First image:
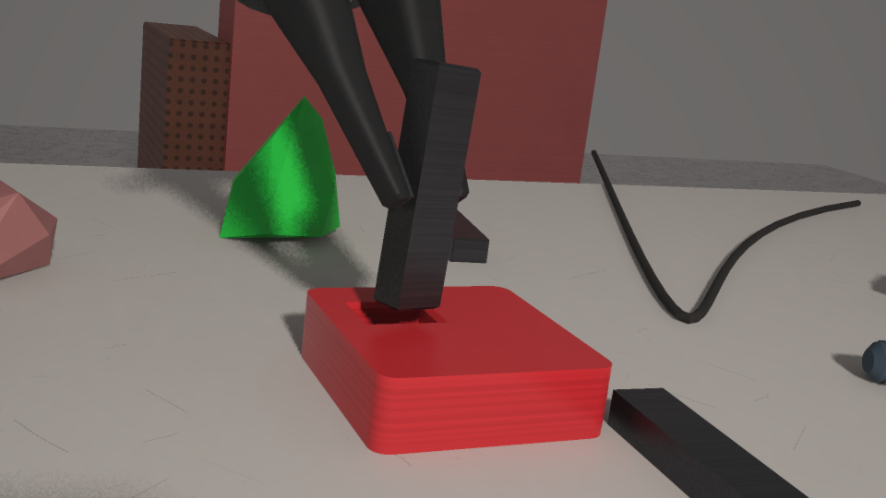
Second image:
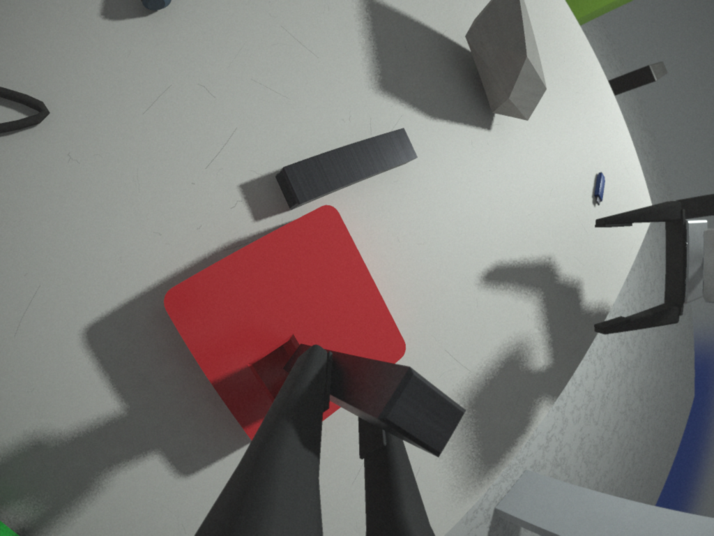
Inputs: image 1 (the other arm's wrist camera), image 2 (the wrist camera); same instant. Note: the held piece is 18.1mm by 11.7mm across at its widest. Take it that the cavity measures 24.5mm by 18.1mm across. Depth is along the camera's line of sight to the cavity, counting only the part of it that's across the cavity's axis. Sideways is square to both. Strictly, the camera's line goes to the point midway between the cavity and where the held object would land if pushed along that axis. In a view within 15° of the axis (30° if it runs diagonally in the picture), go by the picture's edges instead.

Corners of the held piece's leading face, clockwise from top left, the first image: (377, 302), (414, 300), (435, 308), (397, 311)
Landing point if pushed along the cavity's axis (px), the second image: (304, 367)

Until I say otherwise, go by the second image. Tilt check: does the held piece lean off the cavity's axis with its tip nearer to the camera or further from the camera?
Further

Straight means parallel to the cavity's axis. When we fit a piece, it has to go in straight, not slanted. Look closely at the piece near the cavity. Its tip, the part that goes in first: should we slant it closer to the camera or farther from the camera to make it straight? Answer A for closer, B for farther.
A

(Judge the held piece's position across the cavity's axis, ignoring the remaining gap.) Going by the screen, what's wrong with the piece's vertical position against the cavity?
It's high
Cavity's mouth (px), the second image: (289, 378)
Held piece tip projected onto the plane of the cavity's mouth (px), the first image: (404, 320)
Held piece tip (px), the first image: (406, 305)
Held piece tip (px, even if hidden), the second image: (309, 369)
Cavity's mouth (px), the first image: (396, 312)
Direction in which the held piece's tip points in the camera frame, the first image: [-0.17, 0.97, 0.18]

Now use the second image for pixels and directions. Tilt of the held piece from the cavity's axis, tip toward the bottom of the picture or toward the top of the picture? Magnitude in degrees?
0°

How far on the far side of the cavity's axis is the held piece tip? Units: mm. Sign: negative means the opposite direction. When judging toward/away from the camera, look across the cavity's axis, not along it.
3.8

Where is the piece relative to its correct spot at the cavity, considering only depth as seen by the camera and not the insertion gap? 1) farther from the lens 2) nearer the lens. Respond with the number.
1
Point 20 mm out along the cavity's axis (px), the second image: (308, 389)
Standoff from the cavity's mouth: 5.0 mm
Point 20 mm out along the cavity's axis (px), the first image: (402, 252)
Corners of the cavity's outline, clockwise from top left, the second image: (253, 365), (291, 339), (322, 389), (286, 415)
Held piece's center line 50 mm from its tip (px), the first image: (433, 149)

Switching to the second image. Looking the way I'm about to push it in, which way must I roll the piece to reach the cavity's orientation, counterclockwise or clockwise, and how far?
Clockwise, 21°.

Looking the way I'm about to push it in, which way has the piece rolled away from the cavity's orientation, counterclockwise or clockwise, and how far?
Counterclockwise, 21°.

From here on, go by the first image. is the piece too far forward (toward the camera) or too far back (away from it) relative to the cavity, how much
too far forward, 7.2 mm
